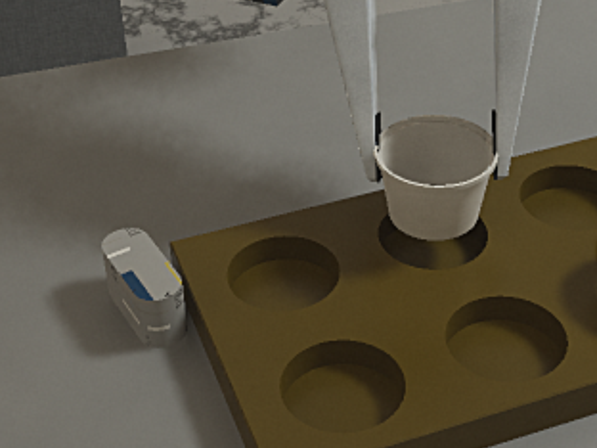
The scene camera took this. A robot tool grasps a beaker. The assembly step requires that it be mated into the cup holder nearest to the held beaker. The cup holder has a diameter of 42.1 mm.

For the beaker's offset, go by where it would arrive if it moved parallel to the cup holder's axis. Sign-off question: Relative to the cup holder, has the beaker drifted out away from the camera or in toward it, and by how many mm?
Out away from the camera, 3 mm
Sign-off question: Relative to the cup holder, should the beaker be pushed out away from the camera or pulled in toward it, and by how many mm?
In toward the camera, 3 mm
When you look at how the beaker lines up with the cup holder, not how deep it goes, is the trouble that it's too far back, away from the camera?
Yes
